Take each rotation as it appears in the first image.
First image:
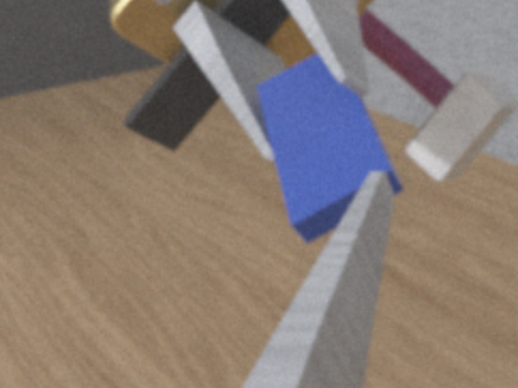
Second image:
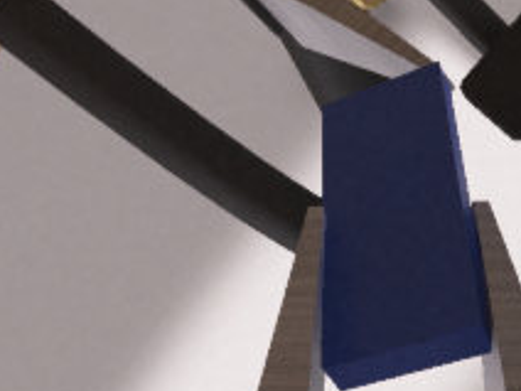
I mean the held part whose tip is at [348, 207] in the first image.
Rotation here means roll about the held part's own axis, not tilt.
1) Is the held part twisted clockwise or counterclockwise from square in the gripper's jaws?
Clockwise
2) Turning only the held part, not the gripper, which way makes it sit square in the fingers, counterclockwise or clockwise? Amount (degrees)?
Counterclockwise, 21°
